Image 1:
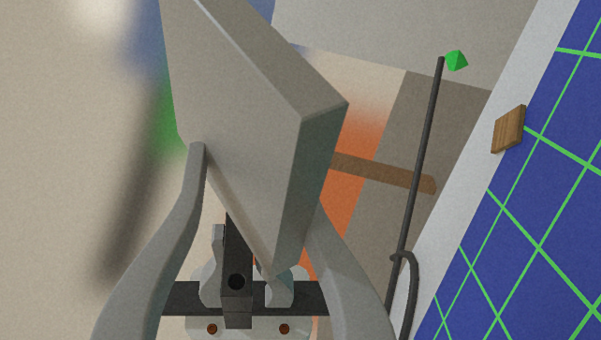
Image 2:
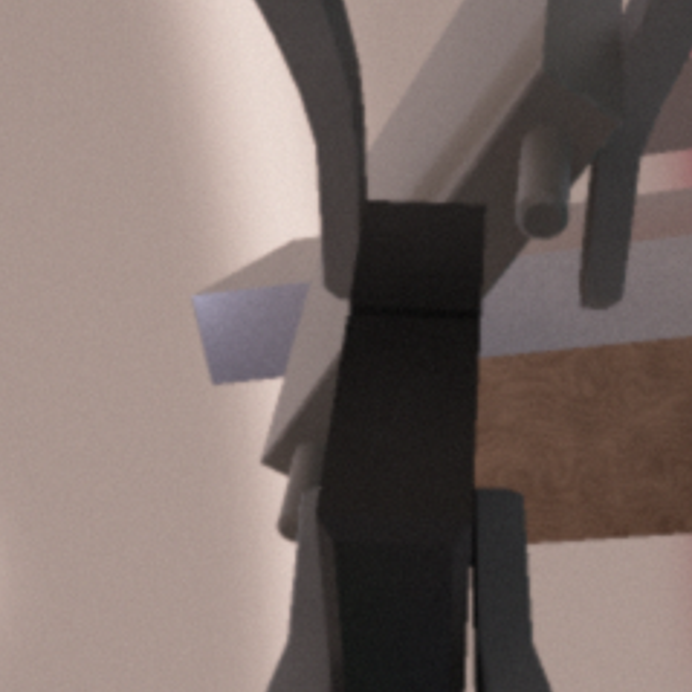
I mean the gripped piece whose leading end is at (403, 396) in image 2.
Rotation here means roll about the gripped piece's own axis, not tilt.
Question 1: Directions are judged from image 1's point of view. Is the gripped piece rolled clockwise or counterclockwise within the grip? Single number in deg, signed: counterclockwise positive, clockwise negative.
31
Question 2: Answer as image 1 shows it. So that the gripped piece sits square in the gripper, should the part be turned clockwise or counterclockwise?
clockwise
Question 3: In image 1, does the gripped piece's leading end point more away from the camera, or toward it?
away
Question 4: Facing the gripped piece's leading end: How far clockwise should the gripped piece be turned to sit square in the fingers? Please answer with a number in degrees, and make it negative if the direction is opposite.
-31
